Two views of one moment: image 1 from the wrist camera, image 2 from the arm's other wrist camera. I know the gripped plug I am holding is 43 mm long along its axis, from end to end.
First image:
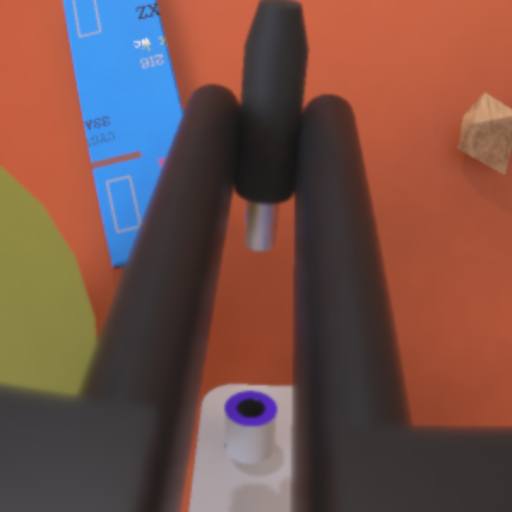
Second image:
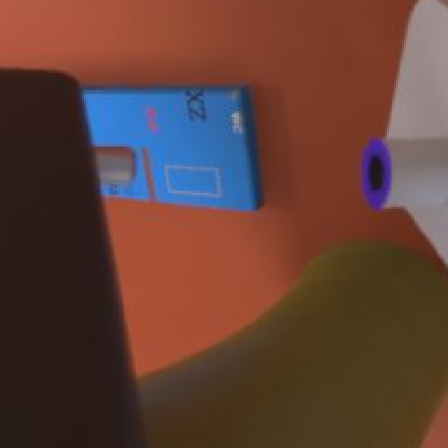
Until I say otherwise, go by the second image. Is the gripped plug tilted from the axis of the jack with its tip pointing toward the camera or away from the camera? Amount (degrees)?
away, 1°
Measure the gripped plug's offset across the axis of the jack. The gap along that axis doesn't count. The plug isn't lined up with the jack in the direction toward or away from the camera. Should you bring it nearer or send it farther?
Nearer
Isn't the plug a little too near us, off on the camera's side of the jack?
No
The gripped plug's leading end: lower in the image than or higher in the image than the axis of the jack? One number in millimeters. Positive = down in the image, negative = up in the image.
-1.6
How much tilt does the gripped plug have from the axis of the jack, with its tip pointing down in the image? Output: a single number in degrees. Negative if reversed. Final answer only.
+2
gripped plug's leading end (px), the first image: [259, 246]
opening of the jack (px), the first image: [251, 408]
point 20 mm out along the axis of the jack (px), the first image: [254, 329]
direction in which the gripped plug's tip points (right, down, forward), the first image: [-0.08, 0.93, 0.36]
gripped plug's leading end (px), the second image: [134, 165]
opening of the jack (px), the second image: [376, 173]
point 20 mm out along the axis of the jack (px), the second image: [249, 176]
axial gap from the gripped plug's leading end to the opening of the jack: 36.2 mm
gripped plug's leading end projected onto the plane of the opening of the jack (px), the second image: [369, 162]
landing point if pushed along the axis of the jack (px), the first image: [252, 398]
